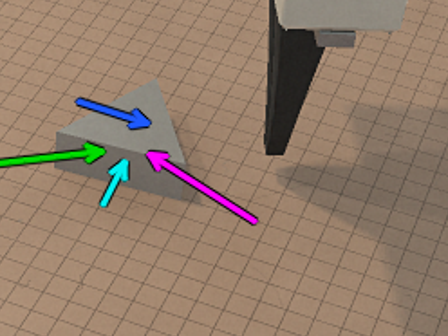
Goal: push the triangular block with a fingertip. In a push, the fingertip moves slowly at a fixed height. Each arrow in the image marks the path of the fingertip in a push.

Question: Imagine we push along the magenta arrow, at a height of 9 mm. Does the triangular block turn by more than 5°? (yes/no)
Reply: yes
